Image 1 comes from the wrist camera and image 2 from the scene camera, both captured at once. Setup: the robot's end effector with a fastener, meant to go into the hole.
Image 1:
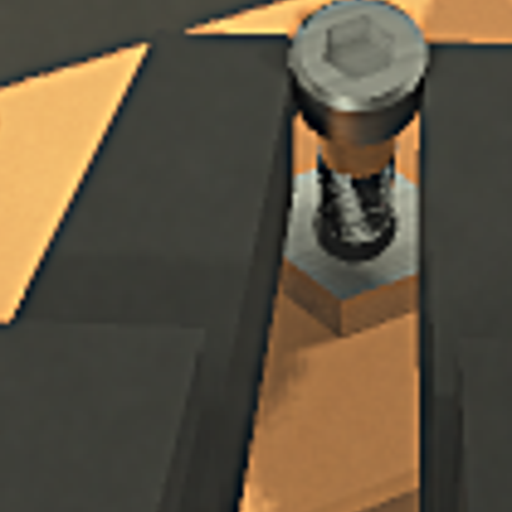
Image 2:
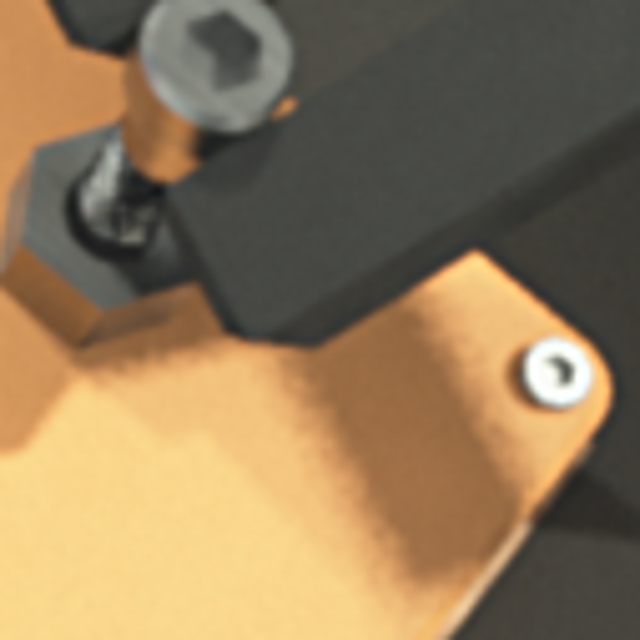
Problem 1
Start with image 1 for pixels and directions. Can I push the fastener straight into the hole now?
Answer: Yes. It's lined up and straight, so push it straight in.

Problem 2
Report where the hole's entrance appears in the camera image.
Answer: (355, 223)

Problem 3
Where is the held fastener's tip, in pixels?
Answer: (355, 210)

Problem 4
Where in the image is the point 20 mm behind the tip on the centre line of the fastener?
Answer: (357, 113)

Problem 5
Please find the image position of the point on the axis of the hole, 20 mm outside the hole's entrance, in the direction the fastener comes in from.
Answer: (356, 129)

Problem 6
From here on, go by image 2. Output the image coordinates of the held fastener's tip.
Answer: (124, 200)

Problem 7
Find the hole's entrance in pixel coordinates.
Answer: (116, 213)

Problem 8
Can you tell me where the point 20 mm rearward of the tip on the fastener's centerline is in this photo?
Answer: (184, 109)

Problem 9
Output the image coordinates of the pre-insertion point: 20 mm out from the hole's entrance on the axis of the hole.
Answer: (175, 123)

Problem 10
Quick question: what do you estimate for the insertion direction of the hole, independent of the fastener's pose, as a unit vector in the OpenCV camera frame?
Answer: [-0.23, 0.45, 0.86]

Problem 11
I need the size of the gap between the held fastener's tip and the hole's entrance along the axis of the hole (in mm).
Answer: 3 mm

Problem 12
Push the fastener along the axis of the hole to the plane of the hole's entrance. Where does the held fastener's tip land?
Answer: (115, 213)

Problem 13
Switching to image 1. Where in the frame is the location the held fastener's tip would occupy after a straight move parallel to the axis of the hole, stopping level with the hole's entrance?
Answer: (355, 223)

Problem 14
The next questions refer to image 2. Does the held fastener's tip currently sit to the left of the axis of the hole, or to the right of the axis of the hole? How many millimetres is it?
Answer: 0 mm
